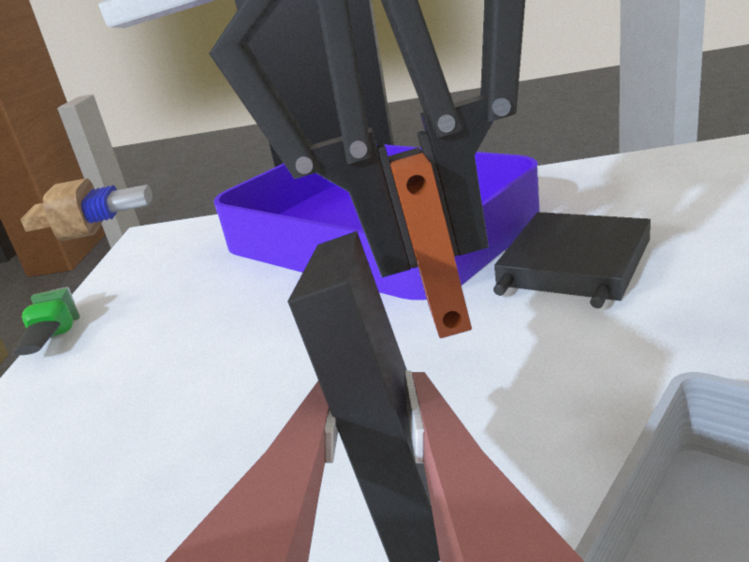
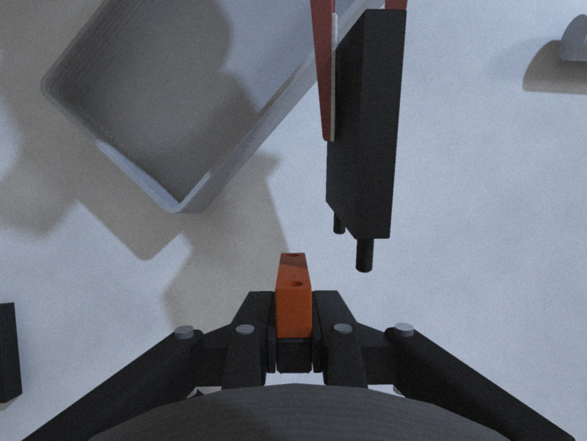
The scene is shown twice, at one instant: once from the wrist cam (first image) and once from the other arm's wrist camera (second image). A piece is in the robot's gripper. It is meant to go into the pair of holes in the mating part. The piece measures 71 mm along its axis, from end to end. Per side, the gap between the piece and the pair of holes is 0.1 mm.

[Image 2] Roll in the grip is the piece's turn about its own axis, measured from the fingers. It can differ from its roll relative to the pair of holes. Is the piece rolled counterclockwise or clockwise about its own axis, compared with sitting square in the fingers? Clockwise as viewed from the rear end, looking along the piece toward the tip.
Counterclockwise
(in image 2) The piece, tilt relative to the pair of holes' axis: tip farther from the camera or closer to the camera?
Farther
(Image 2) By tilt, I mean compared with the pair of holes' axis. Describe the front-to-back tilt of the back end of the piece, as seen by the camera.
Leaning toward the camera
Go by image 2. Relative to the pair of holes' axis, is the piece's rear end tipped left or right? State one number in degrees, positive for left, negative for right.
-1
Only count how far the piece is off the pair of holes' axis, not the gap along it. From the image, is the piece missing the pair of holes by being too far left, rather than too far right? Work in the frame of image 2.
No
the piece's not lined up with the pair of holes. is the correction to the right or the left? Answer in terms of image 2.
to the left
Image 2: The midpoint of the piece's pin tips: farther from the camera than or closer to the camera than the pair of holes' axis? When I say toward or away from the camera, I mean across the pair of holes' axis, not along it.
Farther
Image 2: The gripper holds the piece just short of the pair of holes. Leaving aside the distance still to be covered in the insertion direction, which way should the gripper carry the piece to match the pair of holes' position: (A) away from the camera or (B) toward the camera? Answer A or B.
B
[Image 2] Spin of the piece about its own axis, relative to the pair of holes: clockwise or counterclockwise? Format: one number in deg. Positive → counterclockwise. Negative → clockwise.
+3
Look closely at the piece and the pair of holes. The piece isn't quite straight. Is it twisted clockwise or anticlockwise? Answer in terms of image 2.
anticlockwise
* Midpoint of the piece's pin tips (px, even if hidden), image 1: [373, 321]
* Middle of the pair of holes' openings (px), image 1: [435, 254]
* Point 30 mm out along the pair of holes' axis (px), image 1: [453, 297]
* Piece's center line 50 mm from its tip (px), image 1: [372, 389]
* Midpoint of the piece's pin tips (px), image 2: [349, 248]
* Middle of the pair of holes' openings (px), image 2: [293, 267]
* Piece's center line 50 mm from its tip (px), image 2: [355, 106]
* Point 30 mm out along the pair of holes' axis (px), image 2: [292, 177]
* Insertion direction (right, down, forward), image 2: [0.01, 1.00, 0.09]
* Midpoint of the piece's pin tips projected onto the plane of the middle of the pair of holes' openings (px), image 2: [349, 258]
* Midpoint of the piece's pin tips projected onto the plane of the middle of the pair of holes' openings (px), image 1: [372, 315]
